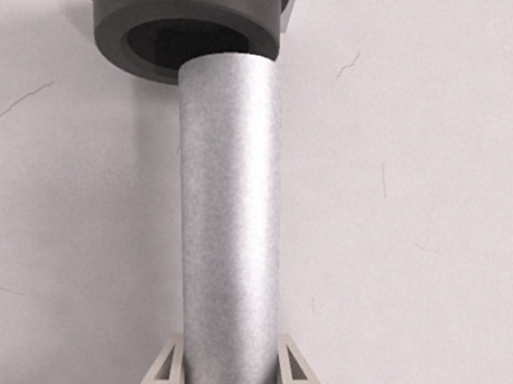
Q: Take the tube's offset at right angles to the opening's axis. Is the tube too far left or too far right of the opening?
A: right
